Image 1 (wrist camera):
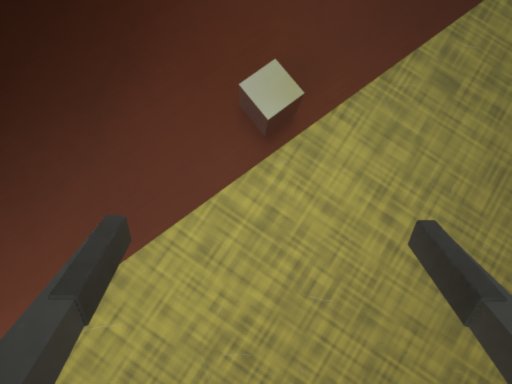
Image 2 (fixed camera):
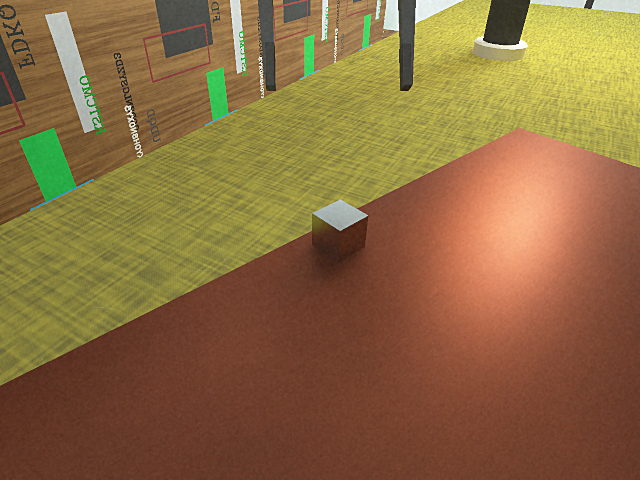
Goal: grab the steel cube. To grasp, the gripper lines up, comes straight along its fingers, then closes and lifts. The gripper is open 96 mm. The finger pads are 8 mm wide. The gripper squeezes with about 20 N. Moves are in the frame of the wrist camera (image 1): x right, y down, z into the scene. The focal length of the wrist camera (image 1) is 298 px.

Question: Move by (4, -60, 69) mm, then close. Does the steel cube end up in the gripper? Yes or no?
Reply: No

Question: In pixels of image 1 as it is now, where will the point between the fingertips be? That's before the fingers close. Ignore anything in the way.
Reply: (272, 109)

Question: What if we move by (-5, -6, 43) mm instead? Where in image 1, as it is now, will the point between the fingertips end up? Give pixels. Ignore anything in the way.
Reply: (257, 206)

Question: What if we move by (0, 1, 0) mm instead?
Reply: (272, 234)

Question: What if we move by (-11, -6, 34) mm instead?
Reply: (244, 207)
